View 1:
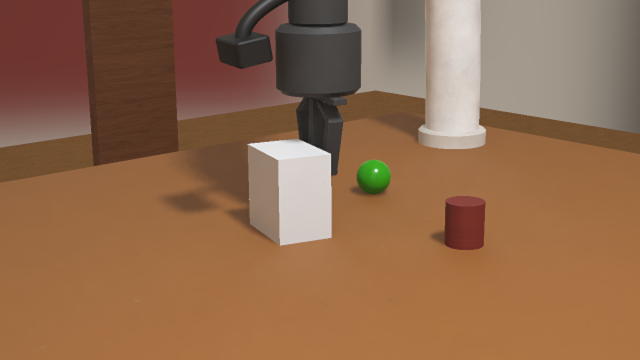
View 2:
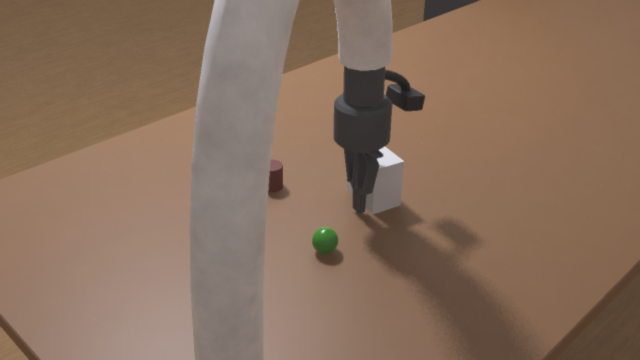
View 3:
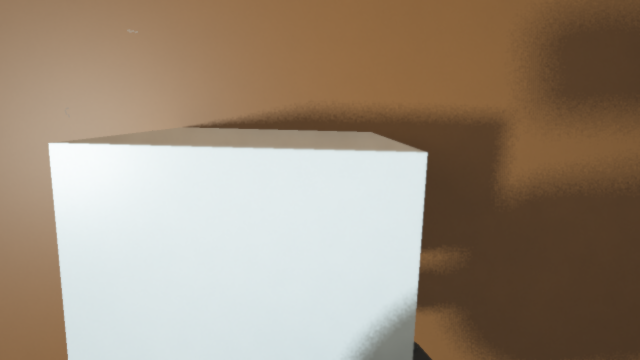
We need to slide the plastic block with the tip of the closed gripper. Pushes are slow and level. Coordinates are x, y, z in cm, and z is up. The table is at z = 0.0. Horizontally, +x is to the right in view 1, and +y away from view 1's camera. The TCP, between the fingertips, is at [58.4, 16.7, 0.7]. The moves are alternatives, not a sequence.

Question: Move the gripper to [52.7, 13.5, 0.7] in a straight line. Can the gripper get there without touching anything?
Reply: No.

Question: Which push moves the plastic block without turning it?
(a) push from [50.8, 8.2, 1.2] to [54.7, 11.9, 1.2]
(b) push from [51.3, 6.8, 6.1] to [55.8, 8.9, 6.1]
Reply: (a)

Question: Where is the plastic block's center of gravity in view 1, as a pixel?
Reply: [289, 190]
